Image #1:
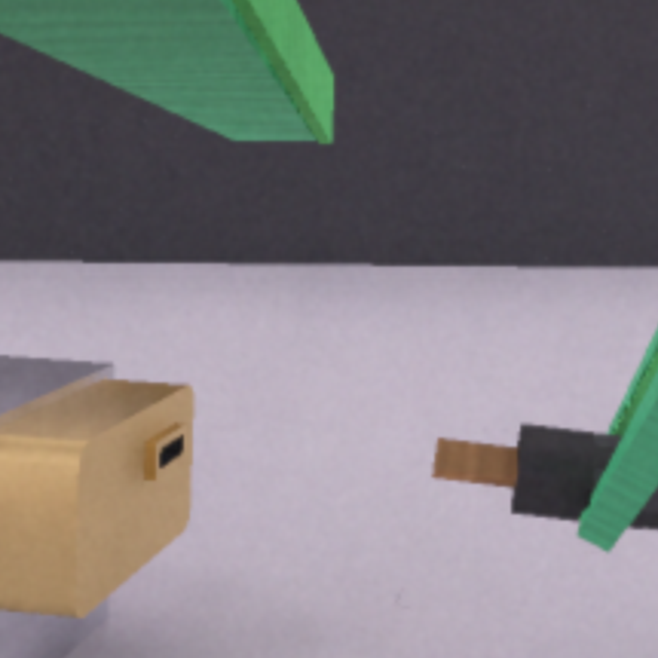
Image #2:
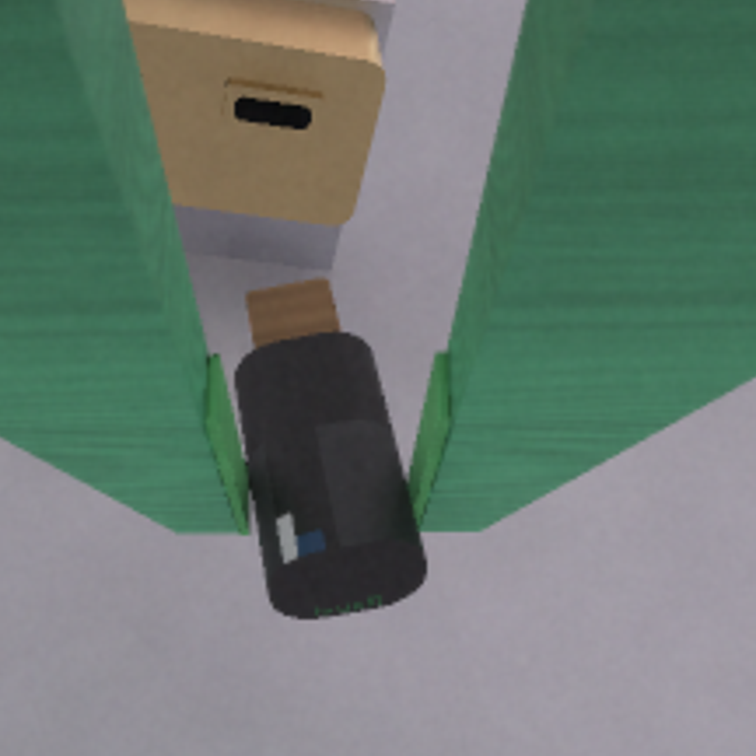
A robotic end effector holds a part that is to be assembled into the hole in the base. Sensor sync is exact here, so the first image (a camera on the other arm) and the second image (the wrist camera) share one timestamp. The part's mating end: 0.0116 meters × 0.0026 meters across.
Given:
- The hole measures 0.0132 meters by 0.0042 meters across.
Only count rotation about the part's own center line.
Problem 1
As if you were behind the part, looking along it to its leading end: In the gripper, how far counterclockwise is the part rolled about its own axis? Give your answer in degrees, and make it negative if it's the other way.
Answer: 4

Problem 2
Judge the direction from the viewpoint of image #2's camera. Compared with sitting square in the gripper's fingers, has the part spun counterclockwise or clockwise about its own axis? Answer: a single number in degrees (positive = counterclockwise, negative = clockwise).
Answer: 4
